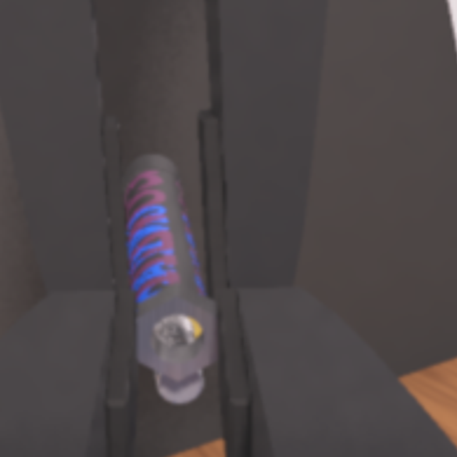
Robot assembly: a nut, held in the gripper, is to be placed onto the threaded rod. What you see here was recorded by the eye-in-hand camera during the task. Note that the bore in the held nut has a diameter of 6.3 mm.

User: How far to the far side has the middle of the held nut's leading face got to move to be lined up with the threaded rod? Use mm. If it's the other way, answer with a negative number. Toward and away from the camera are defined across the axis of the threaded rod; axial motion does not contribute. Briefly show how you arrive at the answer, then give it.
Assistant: Leading end at (177, 322), threaded rod at (180, 383)
Gap along the axis ≈ 0.4 mm
Pushed straight on, it lands at (176, 321)
Its miss has a component of 61.7 px to the near side
Scale that way ≈ 7.28 px/mm
Offset = 61.7 / 7.28 = 8.5 mm
=> 8.5
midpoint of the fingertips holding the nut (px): (177, 333)
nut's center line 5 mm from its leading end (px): (177, 339)
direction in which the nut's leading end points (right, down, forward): [0.01, -0.39, 0.92]
